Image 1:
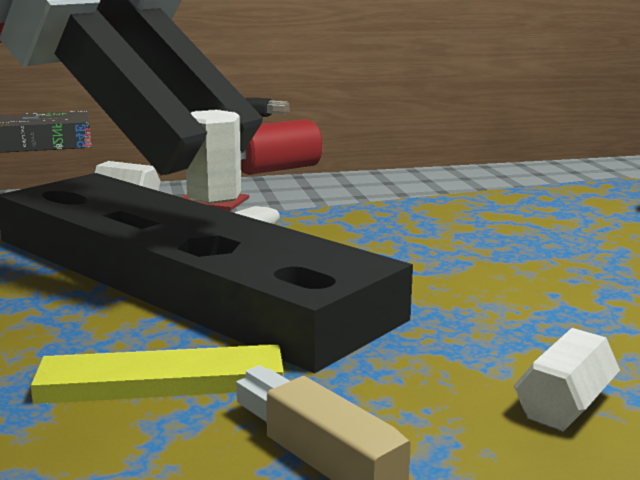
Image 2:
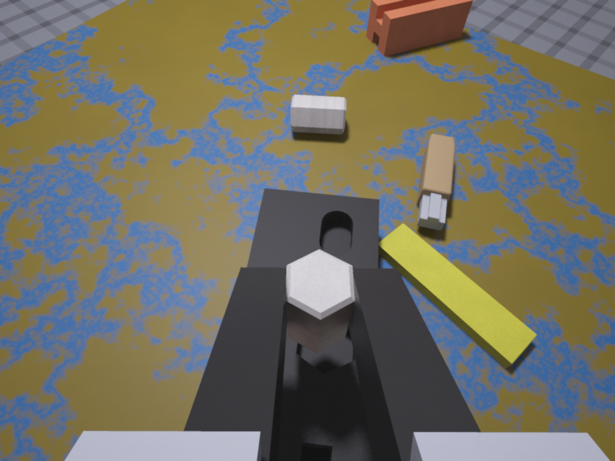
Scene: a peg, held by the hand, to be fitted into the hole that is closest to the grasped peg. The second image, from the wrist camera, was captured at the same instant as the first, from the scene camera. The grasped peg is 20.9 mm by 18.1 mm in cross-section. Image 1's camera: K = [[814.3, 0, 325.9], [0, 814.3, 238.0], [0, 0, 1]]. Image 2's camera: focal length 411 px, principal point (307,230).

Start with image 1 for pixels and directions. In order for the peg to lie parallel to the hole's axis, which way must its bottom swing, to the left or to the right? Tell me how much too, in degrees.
0°

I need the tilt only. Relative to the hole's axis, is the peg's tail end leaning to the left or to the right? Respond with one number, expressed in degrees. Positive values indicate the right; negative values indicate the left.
0

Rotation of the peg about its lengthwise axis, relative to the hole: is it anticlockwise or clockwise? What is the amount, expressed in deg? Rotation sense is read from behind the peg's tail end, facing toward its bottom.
anticlockwise, 6°

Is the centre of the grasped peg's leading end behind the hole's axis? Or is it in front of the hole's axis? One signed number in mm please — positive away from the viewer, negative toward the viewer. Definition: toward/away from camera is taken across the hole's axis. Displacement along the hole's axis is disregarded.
3

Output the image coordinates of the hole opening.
(209,245)

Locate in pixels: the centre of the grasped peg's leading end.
(214,196)

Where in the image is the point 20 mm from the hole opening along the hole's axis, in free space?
(207,194)

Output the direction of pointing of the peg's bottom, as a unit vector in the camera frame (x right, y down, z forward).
[-0.01, 0.94, 0.33]

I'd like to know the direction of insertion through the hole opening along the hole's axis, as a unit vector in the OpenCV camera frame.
[-0.01, 0.94, 0.33]

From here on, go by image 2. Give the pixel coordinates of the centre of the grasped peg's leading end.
(316,322)

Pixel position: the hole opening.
(326,340)

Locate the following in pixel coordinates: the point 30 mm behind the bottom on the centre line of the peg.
(320,281)

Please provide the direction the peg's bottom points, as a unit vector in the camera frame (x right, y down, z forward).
[-0.01, 0.56, 0.83]

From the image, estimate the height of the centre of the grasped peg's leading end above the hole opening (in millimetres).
18 mm

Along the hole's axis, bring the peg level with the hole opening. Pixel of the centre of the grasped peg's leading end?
(314,341)

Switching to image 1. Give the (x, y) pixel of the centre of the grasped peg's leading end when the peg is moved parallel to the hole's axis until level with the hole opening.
(216,242)

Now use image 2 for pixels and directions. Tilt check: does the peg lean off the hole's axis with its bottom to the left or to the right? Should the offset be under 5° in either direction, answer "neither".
neither
